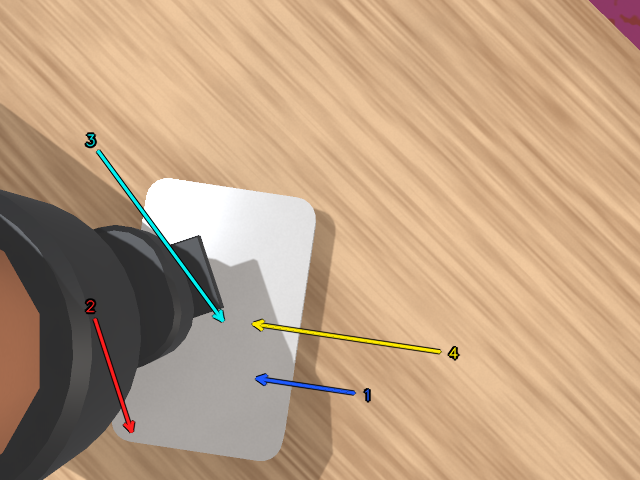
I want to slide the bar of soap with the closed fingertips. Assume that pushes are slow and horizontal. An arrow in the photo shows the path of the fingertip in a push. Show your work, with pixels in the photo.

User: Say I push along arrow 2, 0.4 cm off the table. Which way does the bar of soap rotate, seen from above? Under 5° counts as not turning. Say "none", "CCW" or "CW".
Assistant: Center of mass: (217, 317)
Path: (95, 319) to (131, 431)
Looking along the push, its line passes 4.3 cm right of the center of mass.
Pushing on the right turns it counterclockwise.
Answer: CCW
